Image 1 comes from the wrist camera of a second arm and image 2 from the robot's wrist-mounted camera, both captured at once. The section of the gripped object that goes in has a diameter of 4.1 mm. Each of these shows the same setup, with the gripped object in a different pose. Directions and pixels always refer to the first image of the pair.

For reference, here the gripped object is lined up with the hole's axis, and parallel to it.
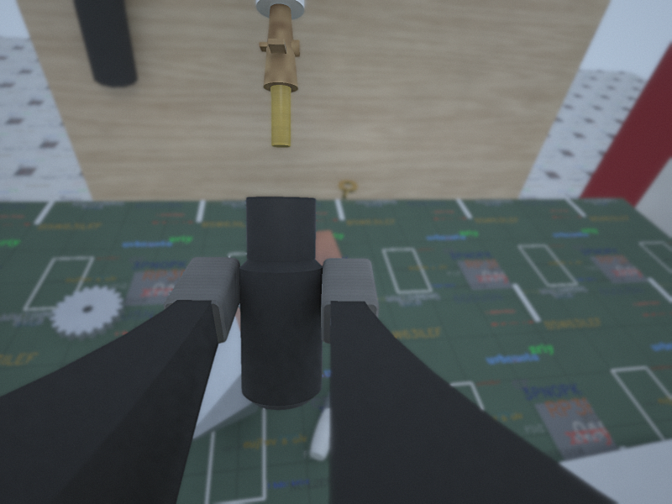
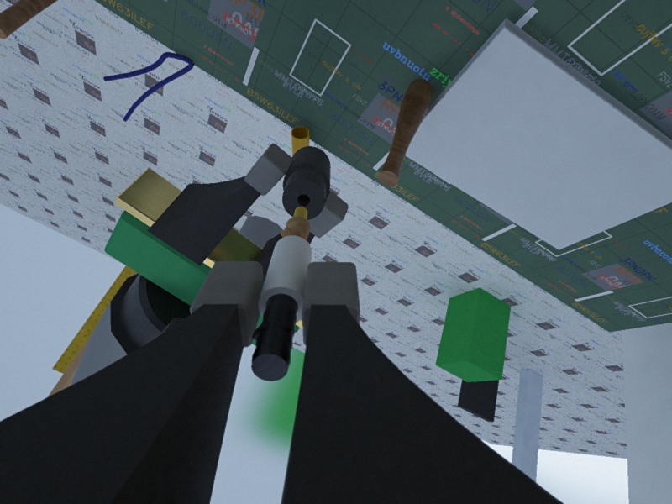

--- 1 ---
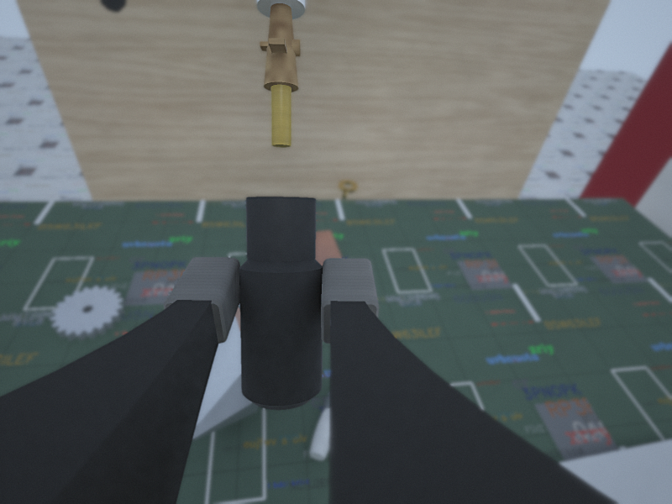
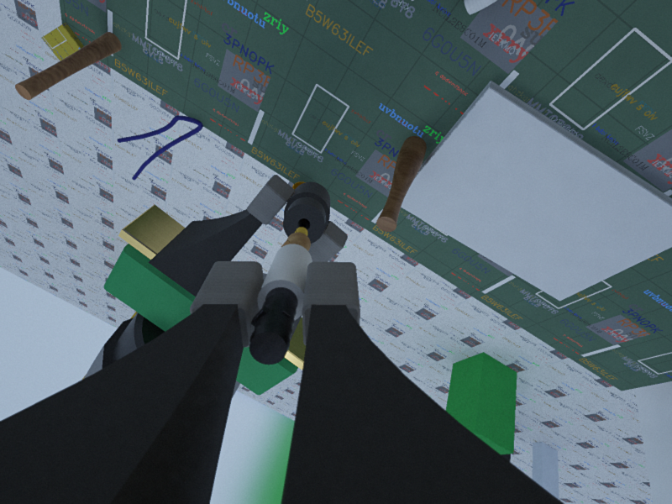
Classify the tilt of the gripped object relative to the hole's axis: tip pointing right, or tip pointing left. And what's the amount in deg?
0.2° left
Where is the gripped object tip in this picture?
(281, 146)
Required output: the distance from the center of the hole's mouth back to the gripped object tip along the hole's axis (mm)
11
